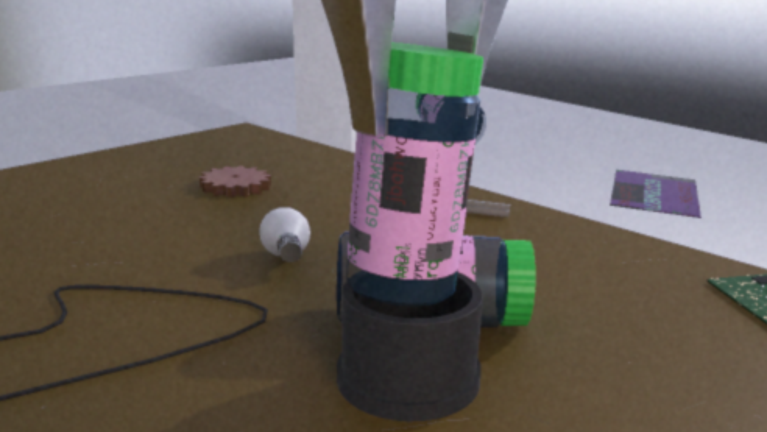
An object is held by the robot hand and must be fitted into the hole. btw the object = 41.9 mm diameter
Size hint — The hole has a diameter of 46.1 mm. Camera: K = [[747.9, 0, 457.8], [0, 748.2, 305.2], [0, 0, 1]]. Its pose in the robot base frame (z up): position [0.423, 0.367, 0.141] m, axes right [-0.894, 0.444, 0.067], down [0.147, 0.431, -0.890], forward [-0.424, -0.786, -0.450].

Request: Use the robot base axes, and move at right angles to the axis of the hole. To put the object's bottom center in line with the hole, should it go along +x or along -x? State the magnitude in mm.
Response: 5 mm -x

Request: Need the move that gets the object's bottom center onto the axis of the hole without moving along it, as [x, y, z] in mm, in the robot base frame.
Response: [-5.0, 0.9, 0.0]

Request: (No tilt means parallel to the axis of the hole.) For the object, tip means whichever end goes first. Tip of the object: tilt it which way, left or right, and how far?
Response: 4° to the right

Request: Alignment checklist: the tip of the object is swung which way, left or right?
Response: left

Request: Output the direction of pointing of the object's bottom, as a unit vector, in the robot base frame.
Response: [0.09, 0.04, -1.00]

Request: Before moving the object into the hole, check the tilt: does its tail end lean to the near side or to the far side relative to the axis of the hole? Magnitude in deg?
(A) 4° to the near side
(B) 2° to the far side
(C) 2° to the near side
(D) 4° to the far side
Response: D

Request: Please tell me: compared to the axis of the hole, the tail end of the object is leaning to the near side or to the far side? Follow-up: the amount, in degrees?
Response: 4° to the far side

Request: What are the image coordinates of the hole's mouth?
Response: (412, 290)

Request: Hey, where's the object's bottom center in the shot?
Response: (400, 286)

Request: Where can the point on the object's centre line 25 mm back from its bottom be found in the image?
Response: (407, 223)

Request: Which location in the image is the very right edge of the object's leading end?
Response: (449, 291)

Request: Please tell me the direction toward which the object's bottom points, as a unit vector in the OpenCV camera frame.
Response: [-0.13, 0.92, 0.38]

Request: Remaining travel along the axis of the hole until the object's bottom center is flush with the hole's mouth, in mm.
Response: 2 mm

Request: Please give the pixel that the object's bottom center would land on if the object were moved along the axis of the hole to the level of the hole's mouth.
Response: (400, 291)

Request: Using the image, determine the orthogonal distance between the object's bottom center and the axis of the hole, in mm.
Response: 5
